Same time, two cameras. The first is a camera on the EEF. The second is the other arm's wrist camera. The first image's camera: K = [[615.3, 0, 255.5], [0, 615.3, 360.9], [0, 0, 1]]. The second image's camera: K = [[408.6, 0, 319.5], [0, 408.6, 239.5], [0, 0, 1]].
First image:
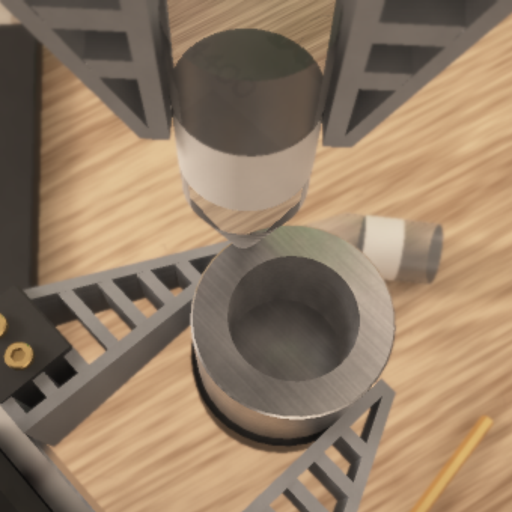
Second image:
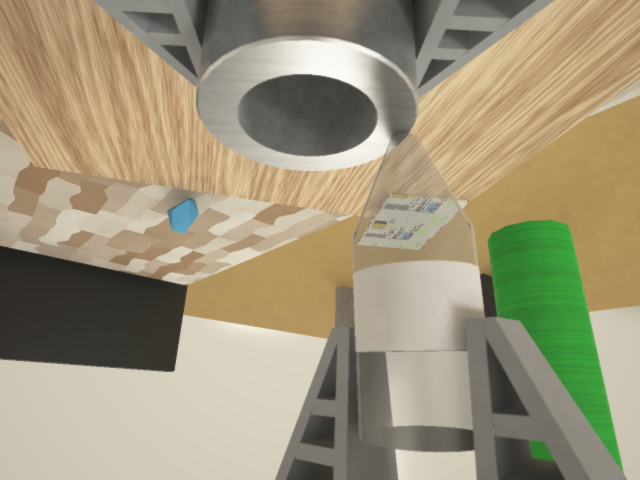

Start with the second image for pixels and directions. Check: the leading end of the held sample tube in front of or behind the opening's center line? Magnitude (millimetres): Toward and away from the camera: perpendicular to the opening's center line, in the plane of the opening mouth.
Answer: Behind, 6.6 mm

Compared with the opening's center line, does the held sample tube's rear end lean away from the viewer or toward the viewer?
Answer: Away

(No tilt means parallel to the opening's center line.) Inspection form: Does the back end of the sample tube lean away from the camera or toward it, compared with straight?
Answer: The back end leans 2° away from the camera.

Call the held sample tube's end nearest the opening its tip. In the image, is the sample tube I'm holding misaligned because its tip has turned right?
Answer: No
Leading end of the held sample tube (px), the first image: (243, 236)
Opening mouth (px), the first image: (293, 316)
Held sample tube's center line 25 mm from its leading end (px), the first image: (246, 151)
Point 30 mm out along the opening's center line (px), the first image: (314, 242)
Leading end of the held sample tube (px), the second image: (403, 140)
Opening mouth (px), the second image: (307, 121)
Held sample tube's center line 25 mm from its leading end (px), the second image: (414, 273)
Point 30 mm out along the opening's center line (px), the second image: (301, 292)
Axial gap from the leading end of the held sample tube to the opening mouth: 0.3 mm
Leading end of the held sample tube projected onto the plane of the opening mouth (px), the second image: (403, 139)
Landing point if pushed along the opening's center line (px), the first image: (243, 236)

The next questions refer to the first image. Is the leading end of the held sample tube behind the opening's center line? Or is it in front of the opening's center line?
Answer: Behind

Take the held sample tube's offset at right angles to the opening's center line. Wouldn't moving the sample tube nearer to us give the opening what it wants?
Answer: Yes

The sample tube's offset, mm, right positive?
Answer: -11.3 mm

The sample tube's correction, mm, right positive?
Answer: 11.3 mm
